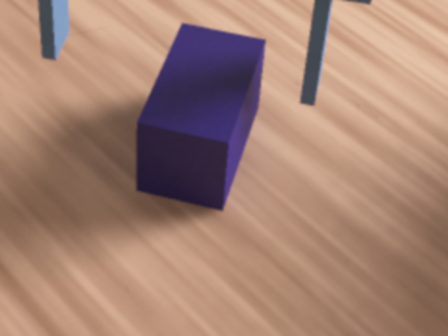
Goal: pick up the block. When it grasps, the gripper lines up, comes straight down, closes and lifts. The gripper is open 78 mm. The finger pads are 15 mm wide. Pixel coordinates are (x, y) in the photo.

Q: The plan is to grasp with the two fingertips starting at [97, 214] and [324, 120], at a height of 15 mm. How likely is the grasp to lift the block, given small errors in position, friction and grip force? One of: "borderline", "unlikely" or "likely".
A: unlikely
